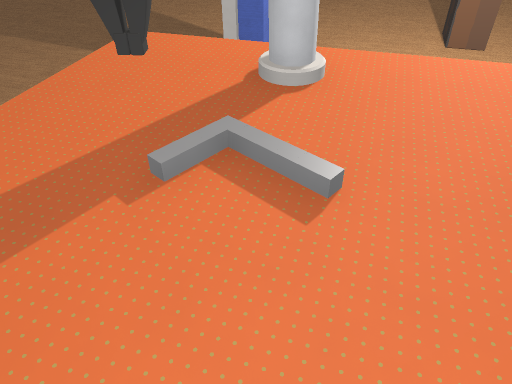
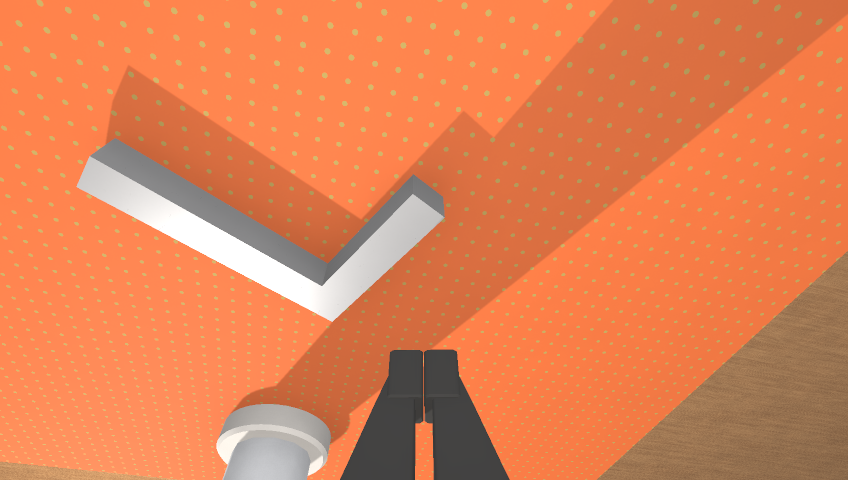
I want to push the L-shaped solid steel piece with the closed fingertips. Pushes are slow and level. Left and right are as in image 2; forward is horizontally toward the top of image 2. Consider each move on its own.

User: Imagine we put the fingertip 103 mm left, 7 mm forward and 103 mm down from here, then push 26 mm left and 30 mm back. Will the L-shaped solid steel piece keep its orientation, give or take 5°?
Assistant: No

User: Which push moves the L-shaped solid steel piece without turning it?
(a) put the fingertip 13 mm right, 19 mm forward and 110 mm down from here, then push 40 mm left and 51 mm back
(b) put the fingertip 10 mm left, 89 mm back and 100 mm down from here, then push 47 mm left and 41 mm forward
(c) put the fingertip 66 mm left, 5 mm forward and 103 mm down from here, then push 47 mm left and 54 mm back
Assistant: (b)

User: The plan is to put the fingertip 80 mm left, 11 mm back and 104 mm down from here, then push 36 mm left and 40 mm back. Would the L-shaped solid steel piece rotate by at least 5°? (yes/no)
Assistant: yes
